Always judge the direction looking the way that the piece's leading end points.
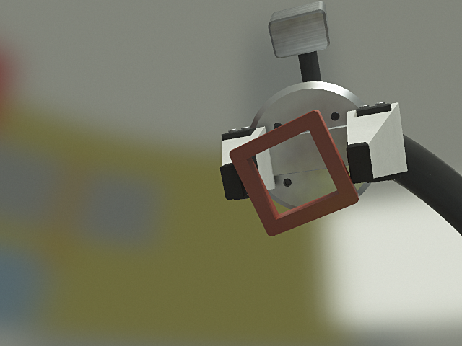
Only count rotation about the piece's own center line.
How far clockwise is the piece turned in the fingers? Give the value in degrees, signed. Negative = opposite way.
16
